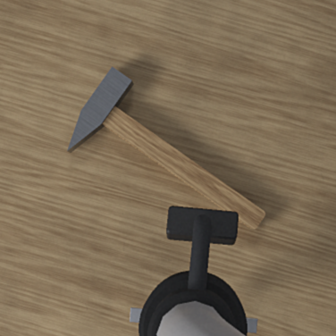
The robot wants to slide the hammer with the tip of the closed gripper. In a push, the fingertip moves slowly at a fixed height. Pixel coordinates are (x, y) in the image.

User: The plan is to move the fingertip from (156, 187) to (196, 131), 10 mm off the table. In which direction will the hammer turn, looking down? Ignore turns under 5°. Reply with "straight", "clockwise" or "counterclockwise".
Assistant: counterclockwise
